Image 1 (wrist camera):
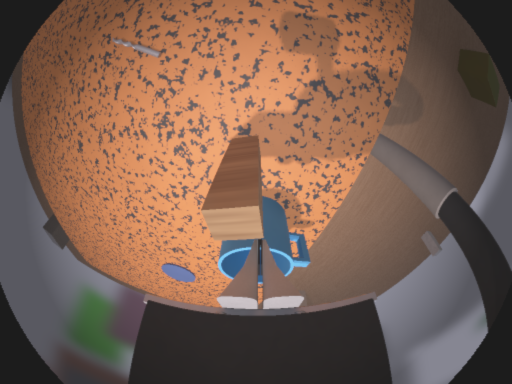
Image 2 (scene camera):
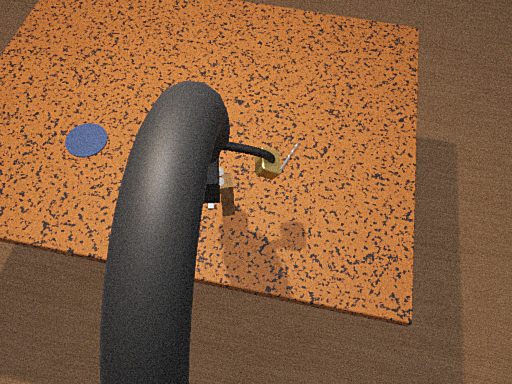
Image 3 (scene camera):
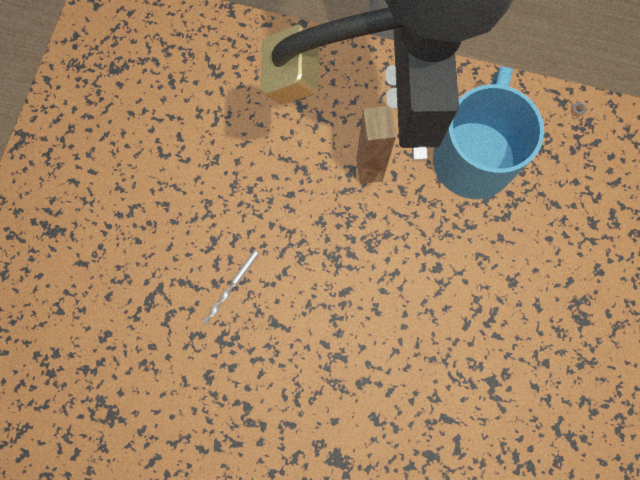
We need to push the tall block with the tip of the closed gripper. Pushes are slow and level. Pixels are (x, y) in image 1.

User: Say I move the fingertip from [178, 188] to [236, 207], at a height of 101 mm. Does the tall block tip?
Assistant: Yes
